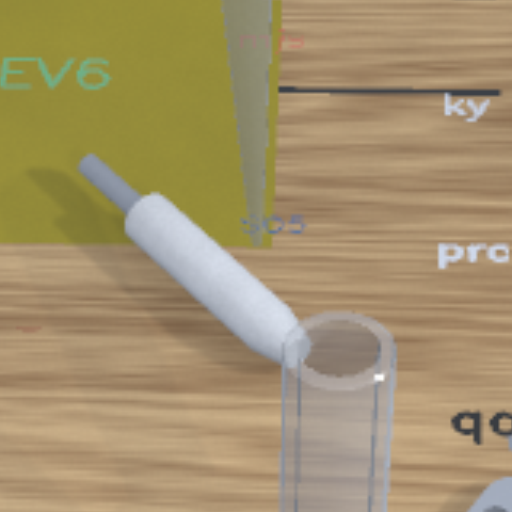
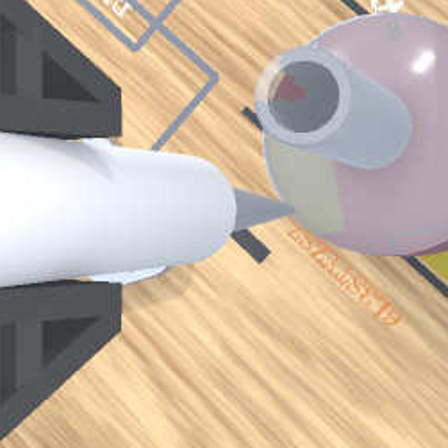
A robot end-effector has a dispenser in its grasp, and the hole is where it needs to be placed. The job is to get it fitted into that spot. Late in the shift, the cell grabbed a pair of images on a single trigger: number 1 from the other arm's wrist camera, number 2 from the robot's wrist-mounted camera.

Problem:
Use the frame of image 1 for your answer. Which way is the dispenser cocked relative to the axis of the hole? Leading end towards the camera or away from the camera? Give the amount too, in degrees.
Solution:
1 deg towards
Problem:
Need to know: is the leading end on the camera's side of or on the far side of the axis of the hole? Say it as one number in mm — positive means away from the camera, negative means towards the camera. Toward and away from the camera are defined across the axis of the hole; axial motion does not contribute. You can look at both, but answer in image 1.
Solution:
+11.3
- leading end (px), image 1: (256, 242)
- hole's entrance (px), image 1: (339, 348)
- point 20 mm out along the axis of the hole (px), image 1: (344, 218)
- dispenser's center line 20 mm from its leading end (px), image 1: (251, 107)
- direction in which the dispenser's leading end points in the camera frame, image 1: [0.07, 0.66, 0.75]
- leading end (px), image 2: (290, 209)
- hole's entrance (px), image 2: (303, 96)
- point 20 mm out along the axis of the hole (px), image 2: (264, 78)
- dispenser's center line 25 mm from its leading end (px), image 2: (240, 209)
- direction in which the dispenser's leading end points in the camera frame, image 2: [0.42, 0.00, 0.91]
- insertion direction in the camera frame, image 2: [0.43, 0.03, 0.90]
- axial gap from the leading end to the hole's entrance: 6.1 mm
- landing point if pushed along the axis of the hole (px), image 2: (301, 211)
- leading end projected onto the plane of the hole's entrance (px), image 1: (256, 281)
